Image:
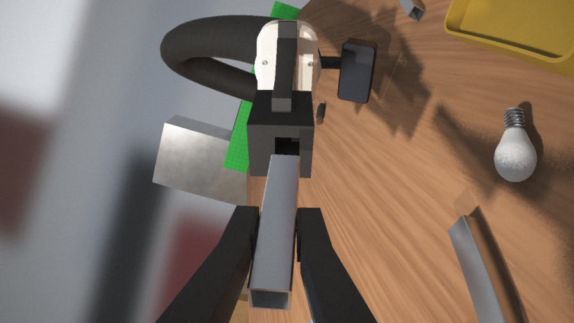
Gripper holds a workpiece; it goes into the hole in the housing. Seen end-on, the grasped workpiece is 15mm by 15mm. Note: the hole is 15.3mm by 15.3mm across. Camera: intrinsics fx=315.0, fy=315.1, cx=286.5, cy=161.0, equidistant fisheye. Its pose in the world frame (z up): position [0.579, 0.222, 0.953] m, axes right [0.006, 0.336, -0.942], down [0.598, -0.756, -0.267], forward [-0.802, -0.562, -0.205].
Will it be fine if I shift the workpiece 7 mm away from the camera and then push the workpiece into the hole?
Yes. It's already straight, so go ahead.

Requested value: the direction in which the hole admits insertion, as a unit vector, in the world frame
[-1.00, 0.00, -0.04]

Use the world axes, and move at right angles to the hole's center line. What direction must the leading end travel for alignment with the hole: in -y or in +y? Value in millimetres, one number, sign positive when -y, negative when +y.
+7

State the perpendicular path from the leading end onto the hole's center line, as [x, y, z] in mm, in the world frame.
[0.1, -6.9, -2.5]

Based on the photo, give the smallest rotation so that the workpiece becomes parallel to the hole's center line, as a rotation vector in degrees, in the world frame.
[0, 2, 1]
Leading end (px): [285, 166]
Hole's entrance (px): [287, 148]
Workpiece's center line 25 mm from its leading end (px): [281, 199]
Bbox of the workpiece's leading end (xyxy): [270, 154, 300, 178]
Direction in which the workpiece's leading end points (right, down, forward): [0.07, -0.59, 0.81]
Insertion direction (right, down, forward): [0.03, -0.59, 0.81]
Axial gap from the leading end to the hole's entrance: 29 mm
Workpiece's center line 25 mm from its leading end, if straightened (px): [283, 199]
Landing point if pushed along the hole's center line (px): [287, 138]
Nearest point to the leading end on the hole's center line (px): [285, 177]
